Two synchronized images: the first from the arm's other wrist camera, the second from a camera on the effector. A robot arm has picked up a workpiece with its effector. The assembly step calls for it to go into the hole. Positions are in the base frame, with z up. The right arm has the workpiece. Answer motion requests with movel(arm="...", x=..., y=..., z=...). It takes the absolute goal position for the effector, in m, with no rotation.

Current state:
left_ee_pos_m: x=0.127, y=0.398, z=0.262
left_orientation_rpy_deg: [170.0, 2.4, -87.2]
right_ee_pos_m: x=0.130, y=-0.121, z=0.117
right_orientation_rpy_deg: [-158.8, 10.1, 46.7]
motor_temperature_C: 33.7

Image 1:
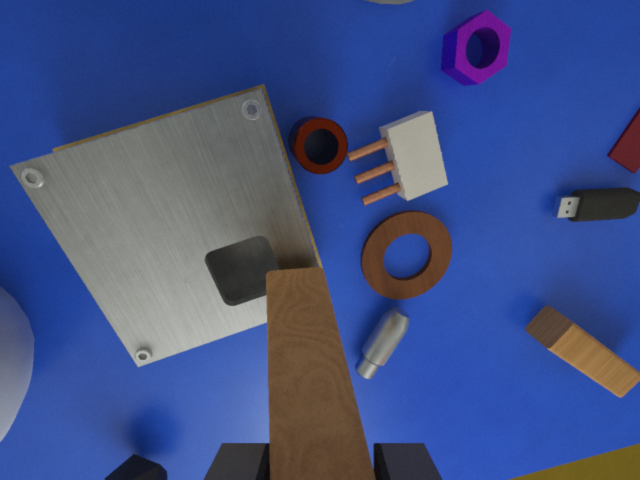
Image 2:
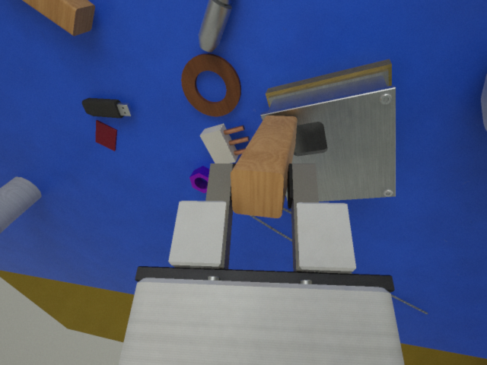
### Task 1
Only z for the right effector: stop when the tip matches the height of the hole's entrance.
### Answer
movel(arm="right", x=0.130, y=-0.121, z=0.112)
